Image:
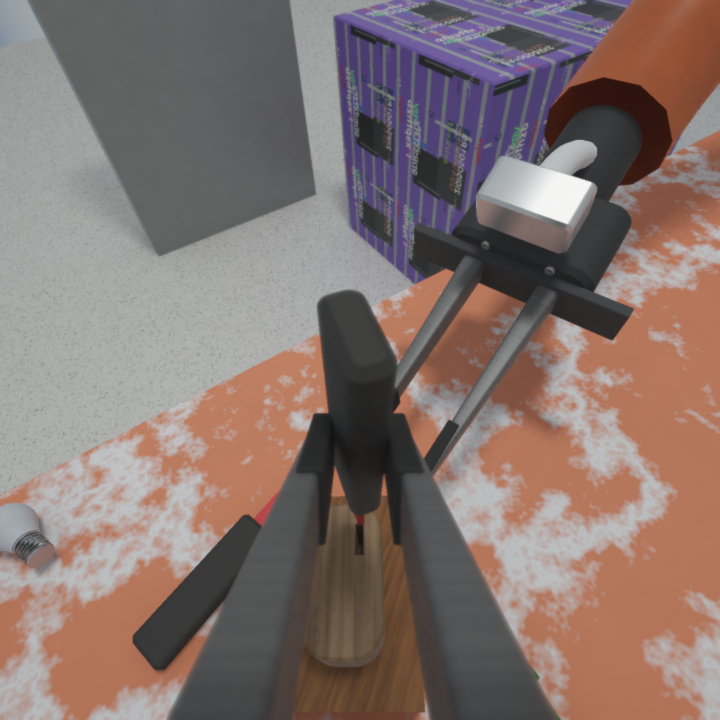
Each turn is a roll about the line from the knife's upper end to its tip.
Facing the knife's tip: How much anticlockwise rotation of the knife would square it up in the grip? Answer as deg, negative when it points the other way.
20

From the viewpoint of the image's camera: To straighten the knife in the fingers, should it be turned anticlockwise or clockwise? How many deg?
20 deg clockwise
